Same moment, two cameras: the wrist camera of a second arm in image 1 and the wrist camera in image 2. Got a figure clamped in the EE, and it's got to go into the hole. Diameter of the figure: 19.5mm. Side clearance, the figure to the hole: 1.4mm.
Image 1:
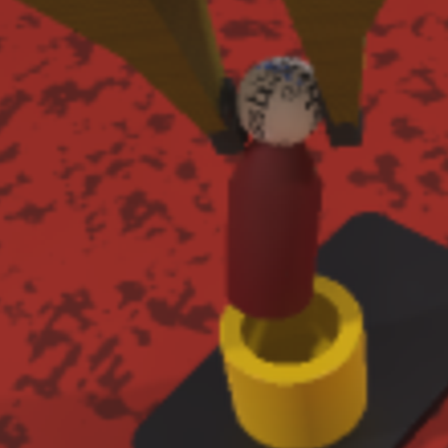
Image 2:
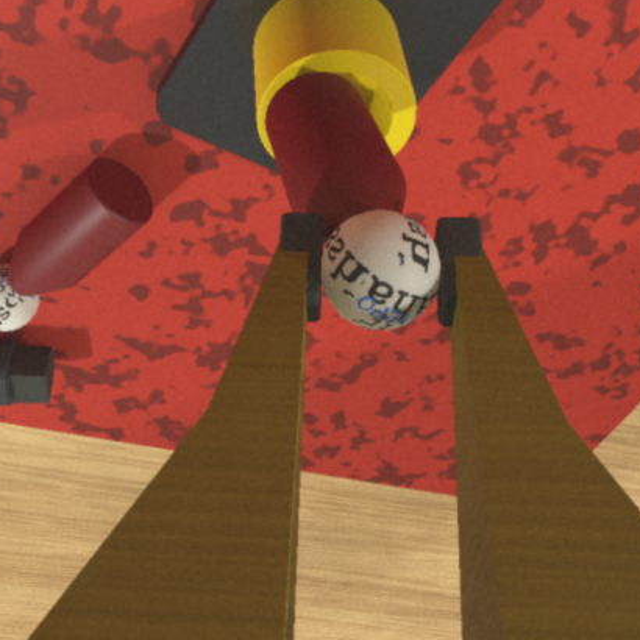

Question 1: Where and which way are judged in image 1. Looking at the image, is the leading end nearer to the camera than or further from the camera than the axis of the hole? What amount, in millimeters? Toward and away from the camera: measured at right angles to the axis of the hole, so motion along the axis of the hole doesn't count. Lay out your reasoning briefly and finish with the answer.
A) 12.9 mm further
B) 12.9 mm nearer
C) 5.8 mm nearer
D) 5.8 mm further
Image 1: leading end at (269, 292), hole at (290, 325)
Image 2: leading end at (314, 117), hole at (337, 119)
Let g be the gap along the axis, d the offset away from image 1's camera, and s the offset to the right in image 1
s ≈ -3.6 mm
In image 1 it looks 7.9 mm out along the axis: 0.64 g + 0.77 d + 0.01 s = 7.9
In image 2 it looks -1.1 mm out along the axis: 0.6 g - 0.8 d - 0.08 s = -1.1
Solving: g = 5.4 mm, d = 5.8 mm
=> D

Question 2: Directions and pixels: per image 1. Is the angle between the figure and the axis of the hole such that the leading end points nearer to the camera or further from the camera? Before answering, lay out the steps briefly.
If it were straight, the figure would be seen about 42° from end-on
It's seen about 49° from end-on
Its back end leans 49 - 42 = 7° further from the camera, so its leading end points nearer to the camera
=> Nearer

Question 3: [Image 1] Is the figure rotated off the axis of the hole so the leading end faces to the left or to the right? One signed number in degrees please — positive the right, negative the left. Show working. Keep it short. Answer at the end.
Leading end at (269, 292)
50 mm back along its center line: (281, 100)
If it were straight, that would be at (244, 122)
The difference has a component of 39.4 px to the right
At about 5.18 px/mm, that's 39.4 / 5.18 = 7.6 mm
Its back end leans asin(7.6 / 50) = 9° that way, so its leading end points to the left
=> -9
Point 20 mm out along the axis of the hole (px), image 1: (282, 264)
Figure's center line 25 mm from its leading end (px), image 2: (343, 183)
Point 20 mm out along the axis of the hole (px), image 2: (347, 184)
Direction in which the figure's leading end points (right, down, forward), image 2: [-0.18, -0.51, 0.84]
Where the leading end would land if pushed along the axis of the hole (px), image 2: (312, 100)
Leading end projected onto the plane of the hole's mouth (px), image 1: (271, 308)
